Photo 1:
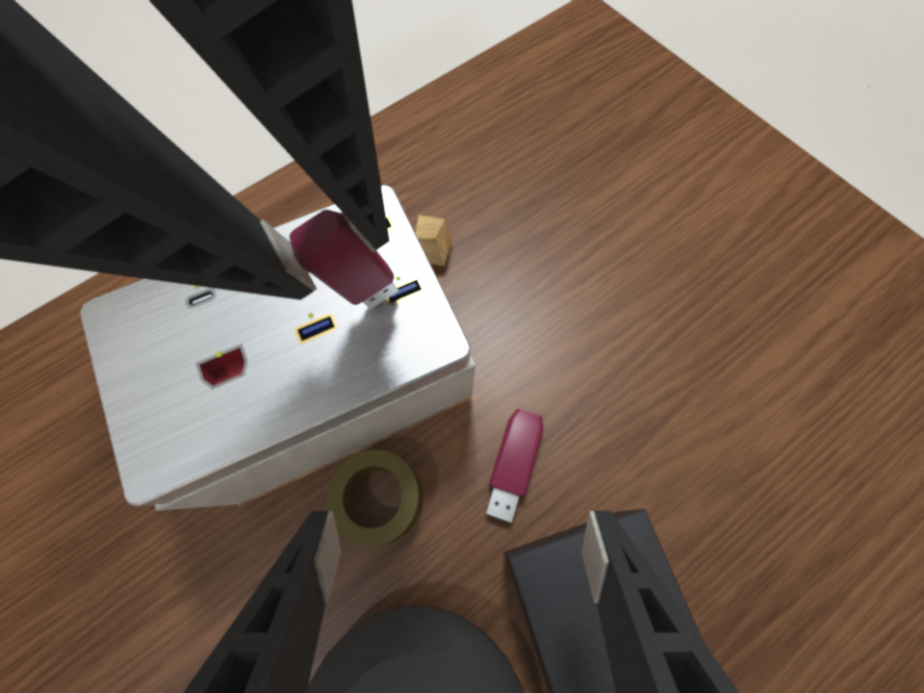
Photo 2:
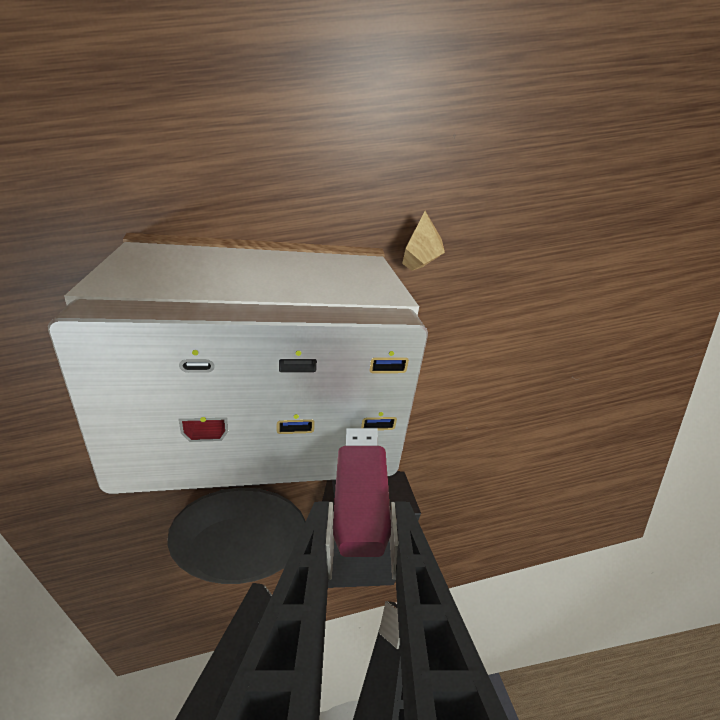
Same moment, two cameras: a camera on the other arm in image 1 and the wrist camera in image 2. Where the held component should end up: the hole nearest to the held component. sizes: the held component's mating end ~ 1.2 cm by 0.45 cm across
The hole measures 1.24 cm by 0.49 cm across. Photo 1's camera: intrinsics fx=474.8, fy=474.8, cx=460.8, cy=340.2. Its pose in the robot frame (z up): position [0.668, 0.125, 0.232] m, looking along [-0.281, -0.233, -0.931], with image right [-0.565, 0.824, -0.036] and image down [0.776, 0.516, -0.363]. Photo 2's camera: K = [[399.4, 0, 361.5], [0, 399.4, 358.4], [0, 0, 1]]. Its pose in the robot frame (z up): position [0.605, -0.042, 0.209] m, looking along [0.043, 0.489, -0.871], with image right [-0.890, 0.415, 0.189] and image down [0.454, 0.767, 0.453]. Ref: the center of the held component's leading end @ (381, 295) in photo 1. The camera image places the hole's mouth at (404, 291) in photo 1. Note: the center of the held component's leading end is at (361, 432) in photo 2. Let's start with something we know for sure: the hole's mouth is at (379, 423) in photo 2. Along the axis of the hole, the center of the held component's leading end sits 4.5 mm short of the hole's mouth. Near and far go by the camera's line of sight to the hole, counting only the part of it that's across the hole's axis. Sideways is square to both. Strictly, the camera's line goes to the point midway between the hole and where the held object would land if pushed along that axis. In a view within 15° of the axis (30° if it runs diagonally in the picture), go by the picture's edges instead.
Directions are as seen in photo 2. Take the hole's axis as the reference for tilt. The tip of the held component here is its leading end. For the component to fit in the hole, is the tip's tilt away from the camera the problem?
Yes
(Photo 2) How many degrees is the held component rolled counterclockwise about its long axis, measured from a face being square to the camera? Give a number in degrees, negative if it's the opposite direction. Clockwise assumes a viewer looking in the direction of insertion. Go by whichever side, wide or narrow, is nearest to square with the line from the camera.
0
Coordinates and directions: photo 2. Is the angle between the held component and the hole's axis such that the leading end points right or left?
right
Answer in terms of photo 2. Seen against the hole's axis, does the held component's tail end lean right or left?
left
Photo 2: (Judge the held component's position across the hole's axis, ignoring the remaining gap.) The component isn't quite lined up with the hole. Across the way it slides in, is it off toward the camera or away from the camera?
toward
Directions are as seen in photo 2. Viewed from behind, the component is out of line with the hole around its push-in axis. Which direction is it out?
Counterclockwise
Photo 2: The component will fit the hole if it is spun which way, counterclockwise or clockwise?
clockwise
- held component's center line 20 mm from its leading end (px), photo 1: (359, 274)
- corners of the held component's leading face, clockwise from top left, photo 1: (364, 299), (393, 280), (399, 290), (370, 309)
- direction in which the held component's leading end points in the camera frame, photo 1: [0.17, 0.23, 0.96]
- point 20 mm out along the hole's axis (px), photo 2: (390, 460)
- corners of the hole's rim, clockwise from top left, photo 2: (364, 419), (394, 418), (392, 427), (363, 429)
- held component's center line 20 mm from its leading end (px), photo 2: (361, 470)
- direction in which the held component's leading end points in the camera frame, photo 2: [0.00, -0.50, 0.86]
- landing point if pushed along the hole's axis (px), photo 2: (359, 424)
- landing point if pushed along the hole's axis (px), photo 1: (383, 300)
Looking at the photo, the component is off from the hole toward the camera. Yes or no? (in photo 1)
Yes
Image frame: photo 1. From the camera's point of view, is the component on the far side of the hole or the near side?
The near side
